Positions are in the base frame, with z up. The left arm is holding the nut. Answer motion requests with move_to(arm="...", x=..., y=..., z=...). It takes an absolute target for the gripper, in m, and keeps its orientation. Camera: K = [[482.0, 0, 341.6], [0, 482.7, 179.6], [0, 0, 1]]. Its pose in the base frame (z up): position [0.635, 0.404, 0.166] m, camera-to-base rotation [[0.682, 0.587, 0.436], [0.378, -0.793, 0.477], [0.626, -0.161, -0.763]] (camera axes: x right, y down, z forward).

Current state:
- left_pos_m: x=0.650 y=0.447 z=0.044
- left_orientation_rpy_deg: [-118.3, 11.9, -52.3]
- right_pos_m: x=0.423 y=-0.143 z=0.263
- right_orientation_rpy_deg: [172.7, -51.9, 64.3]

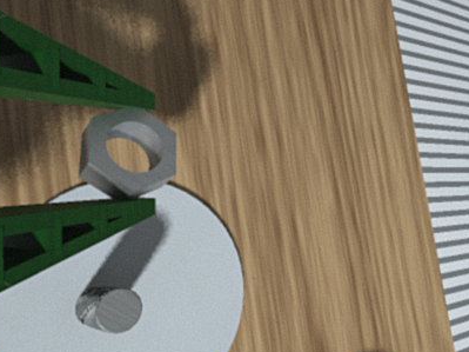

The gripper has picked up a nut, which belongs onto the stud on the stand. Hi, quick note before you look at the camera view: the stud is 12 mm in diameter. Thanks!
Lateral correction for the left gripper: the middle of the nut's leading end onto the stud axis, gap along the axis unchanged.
move_to(arm="left", x=0.673, y=0.418, z=0.044)
